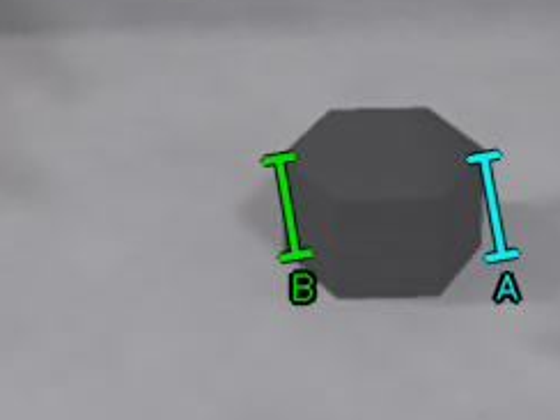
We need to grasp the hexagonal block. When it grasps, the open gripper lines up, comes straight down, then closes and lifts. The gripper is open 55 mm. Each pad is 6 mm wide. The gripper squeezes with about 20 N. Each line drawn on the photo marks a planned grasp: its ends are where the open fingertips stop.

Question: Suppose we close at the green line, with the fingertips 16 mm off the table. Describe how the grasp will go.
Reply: A finger catches its edge, and pushes it aside.
